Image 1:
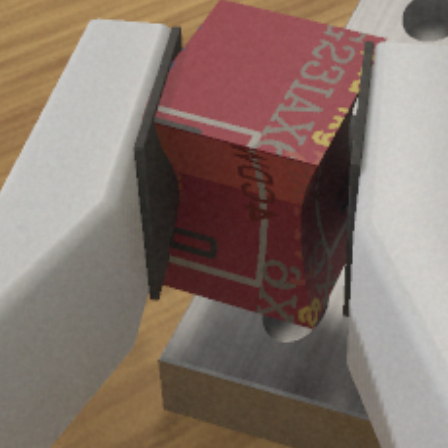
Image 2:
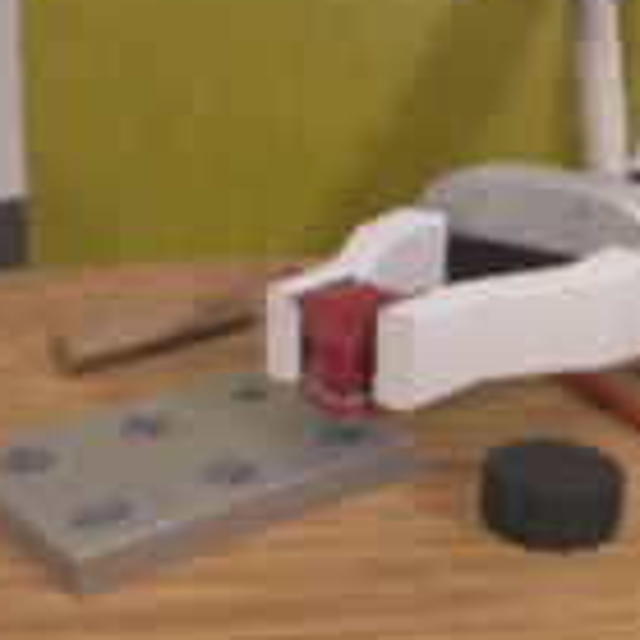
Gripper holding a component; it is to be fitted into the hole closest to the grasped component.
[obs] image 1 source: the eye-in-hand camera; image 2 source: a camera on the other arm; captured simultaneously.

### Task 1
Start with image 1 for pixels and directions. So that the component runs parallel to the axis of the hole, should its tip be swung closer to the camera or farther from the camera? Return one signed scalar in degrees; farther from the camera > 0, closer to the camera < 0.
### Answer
0
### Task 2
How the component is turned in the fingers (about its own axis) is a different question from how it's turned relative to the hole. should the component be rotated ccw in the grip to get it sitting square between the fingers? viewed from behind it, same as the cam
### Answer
yes
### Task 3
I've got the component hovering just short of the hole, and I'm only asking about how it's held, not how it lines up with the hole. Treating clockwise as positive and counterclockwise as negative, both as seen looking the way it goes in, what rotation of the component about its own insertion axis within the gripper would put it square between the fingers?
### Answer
-15°
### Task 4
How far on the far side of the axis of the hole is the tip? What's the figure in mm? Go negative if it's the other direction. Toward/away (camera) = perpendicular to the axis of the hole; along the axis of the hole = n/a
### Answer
0.7
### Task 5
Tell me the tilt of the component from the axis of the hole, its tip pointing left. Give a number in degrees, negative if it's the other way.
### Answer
0
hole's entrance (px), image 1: (296, 304)
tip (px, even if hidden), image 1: (267, 271)
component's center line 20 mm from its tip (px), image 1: (266, 150)
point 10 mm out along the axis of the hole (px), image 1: (296, 249)
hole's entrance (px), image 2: (340, 435)
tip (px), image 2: (352, 419)
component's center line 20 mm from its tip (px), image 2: (354, 340)
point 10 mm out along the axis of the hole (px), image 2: (341, 397)
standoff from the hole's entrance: 5.4 mm
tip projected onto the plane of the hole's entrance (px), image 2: (351, 439)
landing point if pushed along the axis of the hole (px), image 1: (268, 300)
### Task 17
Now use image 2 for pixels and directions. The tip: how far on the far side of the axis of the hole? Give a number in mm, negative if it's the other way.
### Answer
-2.3
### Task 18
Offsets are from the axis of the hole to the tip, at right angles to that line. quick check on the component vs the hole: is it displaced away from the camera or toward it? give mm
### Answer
toward the camera, 2.3 mm
